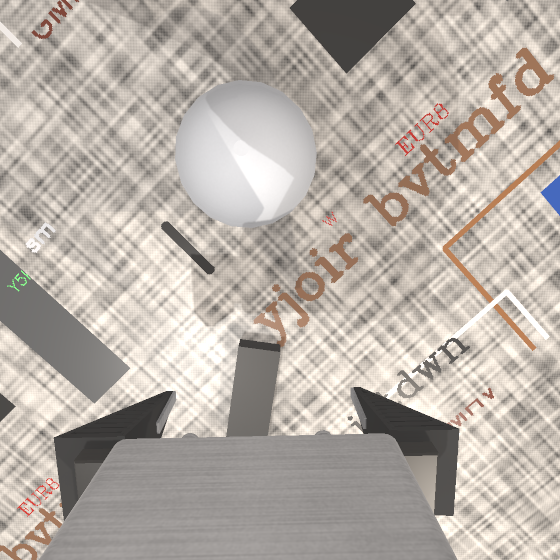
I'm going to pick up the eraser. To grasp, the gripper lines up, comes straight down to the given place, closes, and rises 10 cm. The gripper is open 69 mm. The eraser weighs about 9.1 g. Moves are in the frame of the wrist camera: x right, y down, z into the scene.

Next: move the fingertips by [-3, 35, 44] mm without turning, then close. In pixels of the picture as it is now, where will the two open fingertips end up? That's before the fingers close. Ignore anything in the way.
[192, 440] and [330, 437]

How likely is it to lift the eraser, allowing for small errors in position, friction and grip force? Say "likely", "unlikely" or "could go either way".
could go either way
